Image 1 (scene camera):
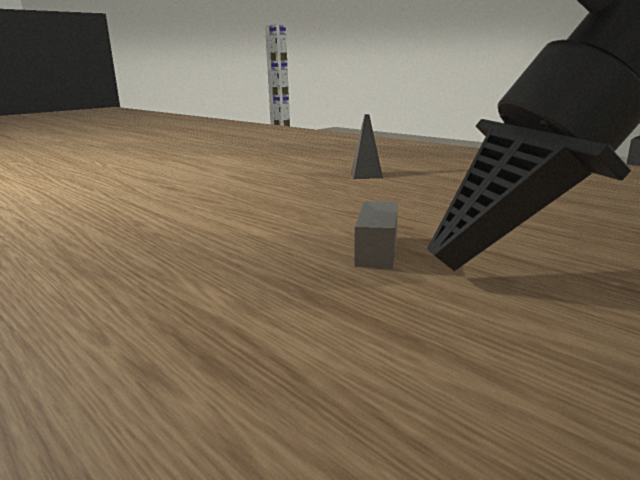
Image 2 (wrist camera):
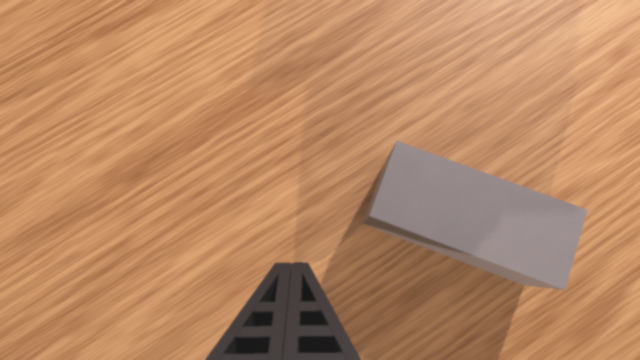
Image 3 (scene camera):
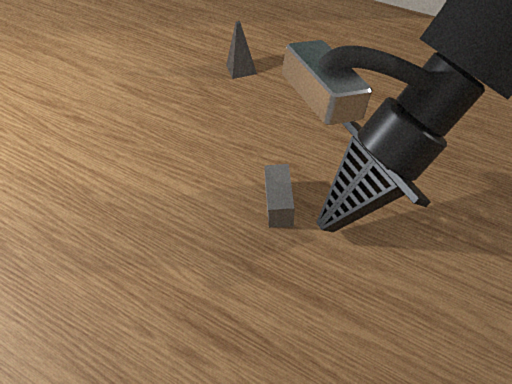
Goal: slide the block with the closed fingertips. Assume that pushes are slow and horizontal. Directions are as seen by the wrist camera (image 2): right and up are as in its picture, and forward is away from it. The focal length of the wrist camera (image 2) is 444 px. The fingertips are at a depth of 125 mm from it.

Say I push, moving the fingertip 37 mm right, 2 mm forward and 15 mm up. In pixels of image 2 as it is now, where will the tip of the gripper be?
(423, 228)

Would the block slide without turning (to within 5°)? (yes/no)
no
